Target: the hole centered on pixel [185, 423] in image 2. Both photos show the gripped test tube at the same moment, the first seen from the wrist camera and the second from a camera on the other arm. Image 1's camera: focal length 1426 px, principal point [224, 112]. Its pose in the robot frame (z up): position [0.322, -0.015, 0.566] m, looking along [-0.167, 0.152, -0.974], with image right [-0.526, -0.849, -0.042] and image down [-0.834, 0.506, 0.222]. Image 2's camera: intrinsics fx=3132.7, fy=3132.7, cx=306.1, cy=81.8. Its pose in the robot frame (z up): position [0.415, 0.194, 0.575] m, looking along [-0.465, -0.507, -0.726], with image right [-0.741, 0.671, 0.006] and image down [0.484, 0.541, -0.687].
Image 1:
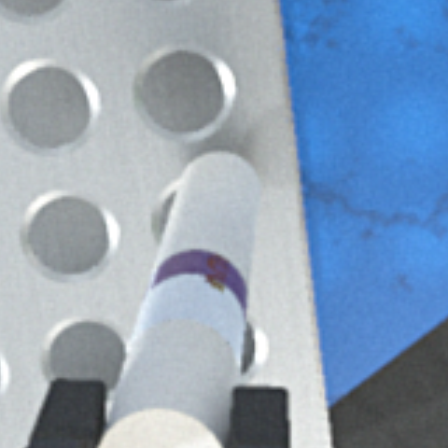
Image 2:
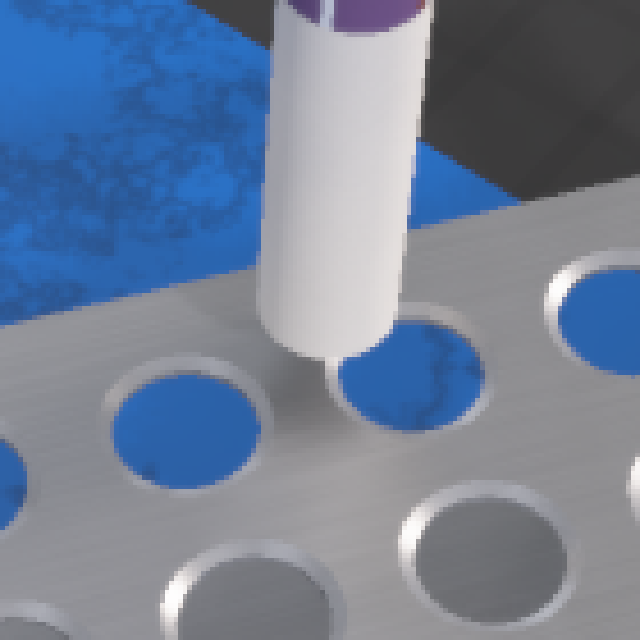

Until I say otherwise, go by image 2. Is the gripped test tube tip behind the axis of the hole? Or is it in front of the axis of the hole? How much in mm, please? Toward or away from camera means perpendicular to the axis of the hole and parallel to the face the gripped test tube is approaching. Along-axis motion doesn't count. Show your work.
Image 2: tip at [326, 308], hole at [185, 423]
Image 1: tip at [220, 189], hole at [183, 93]
Let g be the gap along the axis, d the offset away from image 2's camera, and s the offset to the right in image 2
s ≈ 15.5 mm
In image 2 it looks 11.9 mm out along the axis: 0.61 g + 0.8 d - 0.03 s = 11.9
In image 1 it looks 12.5 mm across the axis (right is positive): 0.99 d + 0.16 s = 12.5
Solving: g = 7.0 mm, d = 10.1 mm
Final answer: 10.1 mm behind
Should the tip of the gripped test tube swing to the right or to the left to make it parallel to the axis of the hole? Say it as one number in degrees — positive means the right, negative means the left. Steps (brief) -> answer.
Tip at [326, 308]
30 mm back along its center line: [342, 127]
If it were straight, that would be at [329, 124]
The difference has a component of 13.3 px to the right
At about 9.7 px/mm, that's 13.3 / 9.7 = 1.4 mm
Its tail end leans asin(1.4 / 30) = 3° that way, so its tip points to the left
Final answer: 3
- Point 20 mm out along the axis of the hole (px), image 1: [175, 116]
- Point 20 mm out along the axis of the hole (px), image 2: [181, 307]
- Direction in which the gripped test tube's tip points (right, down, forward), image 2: [-0.05, 0.68, 0.74]
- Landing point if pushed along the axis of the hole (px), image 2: [325, 349]
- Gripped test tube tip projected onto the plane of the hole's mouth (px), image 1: [222, 179]
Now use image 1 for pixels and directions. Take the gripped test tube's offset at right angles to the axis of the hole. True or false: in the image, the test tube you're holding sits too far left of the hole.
False
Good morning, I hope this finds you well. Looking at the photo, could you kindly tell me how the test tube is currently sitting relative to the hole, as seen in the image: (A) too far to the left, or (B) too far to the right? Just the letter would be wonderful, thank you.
B
